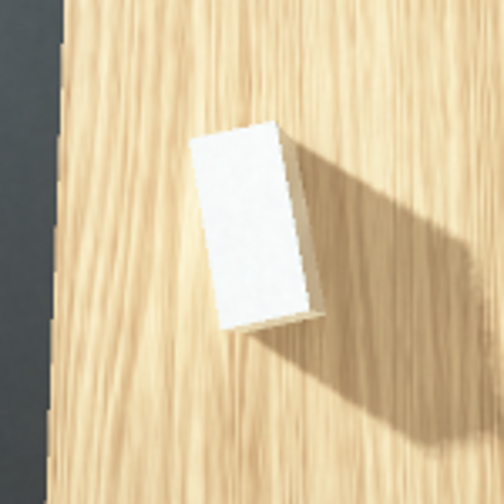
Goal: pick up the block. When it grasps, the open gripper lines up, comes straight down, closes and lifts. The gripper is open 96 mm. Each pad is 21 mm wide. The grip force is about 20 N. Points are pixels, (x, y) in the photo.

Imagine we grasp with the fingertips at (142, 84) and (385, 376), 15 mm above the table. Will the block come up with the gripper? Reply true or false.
true
